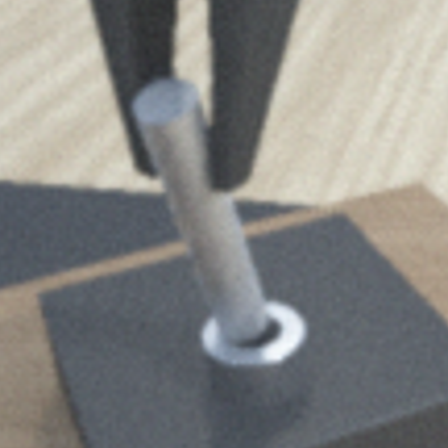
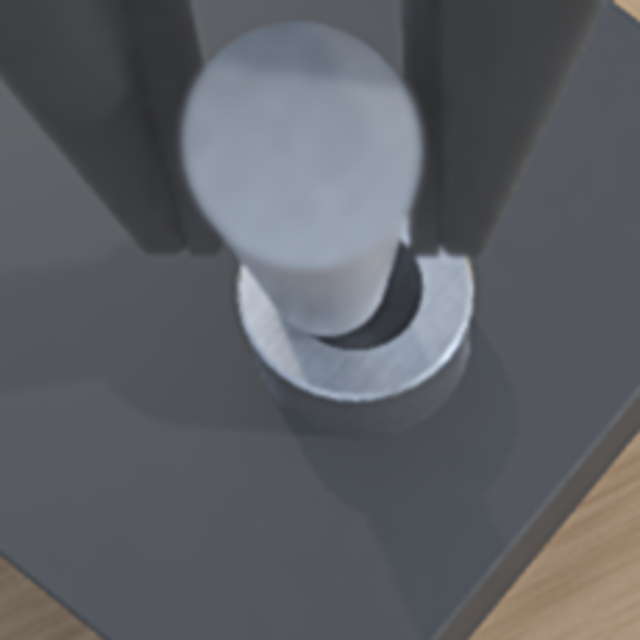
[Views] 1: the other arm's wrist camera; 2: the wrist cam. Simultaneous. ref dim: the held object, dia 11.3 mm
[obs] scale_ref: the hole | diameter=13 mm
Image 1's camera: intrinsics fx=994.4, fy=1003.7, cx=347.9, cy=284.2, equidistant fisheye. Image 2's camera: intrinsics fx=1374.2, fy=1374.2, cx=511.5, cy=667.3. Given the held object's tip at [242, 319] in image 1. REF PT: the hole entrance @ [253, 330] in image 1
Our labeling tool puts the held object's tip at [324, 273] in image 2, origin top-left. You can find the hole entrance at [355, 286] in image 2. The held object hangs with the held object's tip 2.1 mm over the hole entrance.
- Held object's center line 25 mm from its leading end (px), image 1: [215, 245]
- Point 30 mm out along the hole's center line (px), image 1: [240, 207]
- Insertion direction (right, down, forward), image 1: [0.03, 0.83, 0.55]
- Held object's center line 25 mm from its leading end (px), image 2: [319, 241]
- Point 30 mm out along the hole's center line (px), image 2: [333, 110]
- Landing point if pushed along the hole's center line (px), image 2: [326, 283]
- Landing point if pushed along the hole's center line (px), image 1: [243, 327]
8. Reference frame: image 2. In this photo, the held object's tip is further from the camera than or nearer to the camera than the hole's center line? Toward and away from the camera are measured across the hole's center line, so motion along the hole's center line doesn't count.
Further
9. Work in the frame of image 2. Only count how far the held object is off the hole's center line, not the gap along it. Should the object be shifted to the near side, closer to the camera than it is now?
Yes
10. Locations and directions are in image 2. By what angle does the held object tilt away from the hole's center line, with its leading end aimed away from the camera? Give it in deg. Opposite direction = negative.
20
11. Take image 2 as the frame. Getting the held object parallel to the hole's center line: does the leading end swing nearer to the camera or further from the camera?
Nearer
